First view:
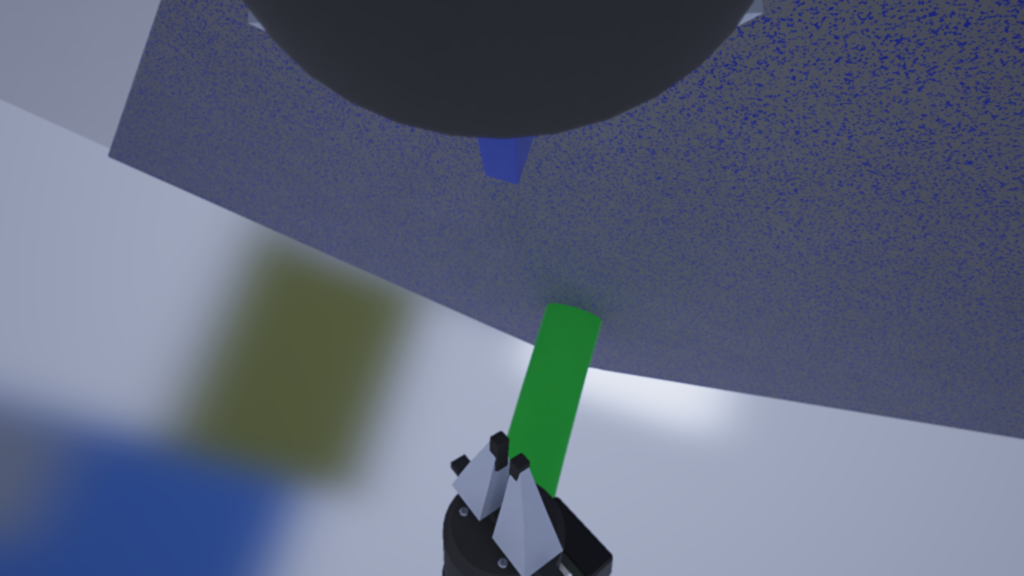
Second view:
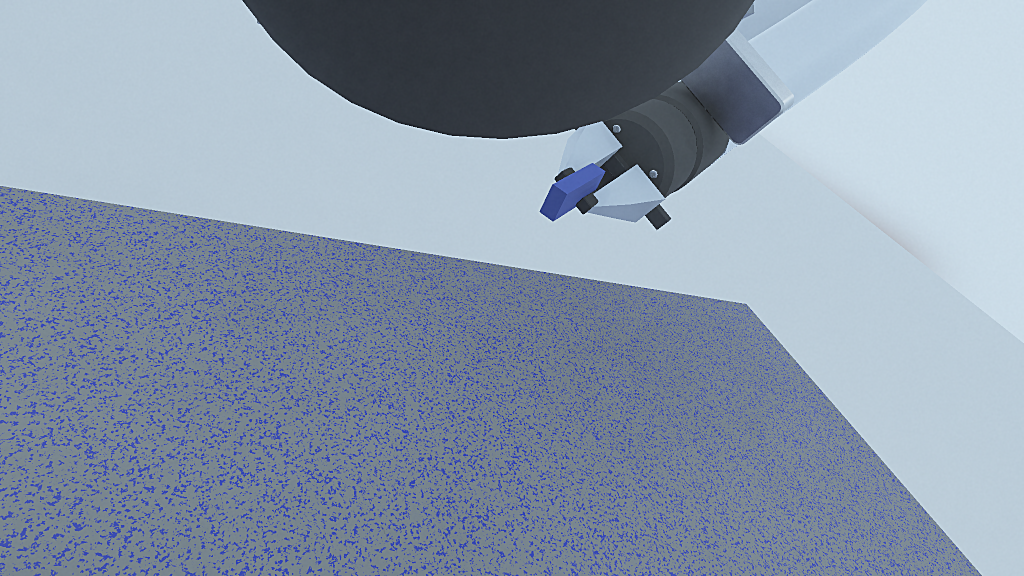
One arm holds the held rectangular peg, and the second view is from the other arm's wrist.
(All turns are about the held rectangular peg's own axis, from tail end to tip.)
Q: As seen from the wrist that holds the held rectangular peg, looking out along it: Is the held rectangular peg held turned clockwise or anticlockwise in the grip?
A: clockwise

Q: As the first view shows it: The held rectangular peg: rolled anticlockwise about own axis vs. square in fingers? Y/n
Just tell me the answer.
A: no
